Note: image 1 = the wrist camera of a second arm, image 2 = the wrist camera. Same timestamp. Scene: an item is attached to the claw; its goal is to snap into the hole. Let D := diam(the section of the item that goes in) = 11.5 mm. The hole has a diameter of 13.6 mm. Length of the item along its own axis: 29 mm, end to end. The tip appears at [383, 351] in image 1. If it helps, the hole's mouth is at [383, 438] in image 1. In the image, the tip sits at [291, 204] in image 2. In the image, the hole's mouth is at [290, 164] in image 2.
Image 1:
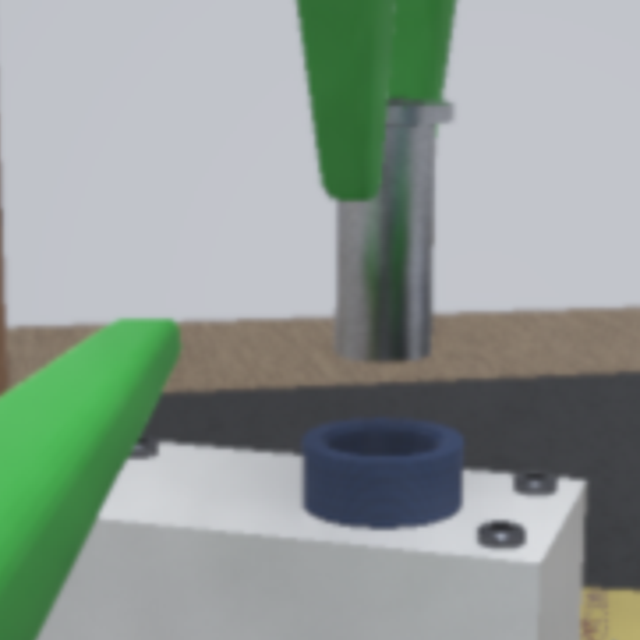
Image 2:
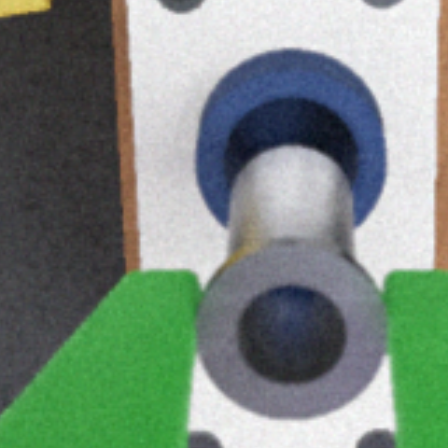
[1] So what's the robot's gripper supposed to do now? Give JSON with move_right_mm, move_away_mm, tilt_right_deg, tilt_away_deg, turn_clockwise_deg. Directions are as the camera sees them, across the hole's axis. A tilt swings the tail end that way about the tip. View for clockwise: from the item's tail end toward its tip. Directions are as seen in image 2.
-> {"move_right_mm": 0.0, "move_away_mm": -0.1, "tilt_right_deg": 0, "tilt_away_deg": 0, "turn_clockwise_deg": 0}
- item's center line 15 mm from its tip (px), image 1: [385, 226]
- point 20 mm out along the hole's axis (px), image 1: [385, 274]
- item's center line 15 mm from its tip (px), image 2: [291, 265]
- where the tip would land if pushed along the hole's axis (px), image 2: [291, 165]
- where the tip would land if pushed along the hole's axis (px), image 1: [382, 438]
